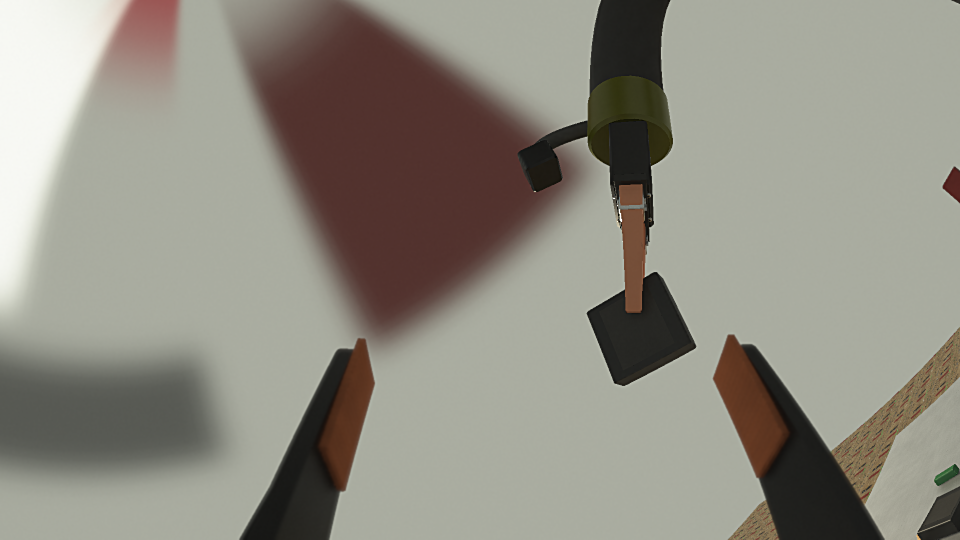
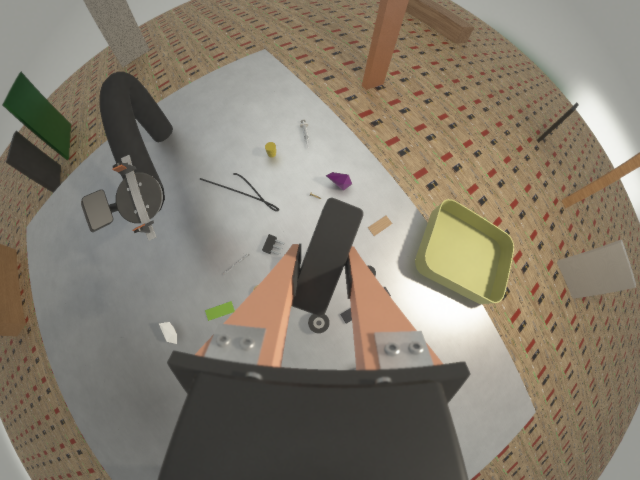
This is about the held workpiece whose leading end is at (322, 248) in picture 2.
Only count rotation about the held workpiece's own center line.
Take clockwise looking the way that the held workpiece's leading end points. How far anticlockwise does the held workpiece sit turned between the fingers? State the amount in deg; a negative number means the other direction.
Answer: -18.6

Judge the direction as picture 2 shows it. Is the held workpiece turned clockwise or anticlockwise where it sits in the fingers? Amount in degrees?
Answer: 18.6 deg clockwise

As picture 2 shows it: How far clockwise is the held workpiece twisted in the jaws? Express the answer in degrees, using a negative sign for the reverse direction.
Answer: +18.6

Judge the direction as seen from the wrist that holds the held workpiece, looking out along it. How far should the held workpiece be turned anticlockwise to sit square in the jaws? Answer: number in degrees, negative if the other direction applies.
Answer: +18.6
